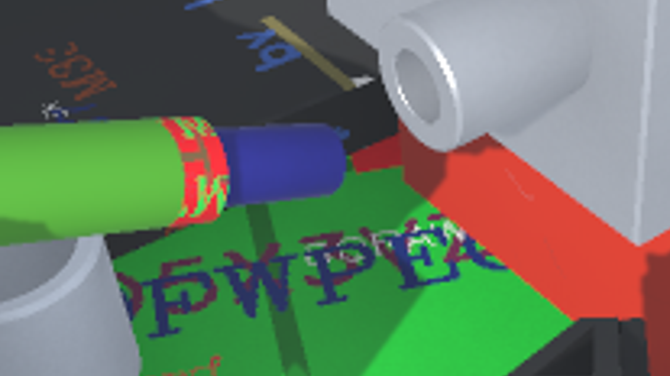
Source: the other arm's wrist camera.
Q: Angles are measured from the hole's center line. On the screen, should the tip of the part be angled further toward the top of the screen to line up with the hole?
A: Yes
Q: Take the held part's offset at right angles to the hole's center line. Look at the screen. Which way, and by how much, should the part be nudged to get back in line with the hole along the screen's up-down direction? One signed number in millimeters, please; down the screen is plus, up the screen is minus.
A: -2.6 mm
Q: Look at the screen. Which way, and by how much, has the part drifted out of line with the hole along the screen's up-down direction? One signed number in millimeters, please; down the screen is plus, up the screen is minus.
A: +2.6 mm
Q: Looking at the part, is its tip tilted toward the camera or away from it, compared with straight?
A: away
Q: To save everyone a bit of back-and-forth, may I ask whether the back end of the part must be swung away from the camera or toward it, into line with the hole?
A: Away
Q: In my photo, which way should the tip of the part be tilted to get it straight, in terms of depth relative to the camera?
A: Toward the camera
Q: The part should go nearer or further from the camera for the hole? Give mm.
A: Further, 3.9 mm.
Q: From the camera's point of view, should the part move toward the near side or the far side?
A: Toward the far side.
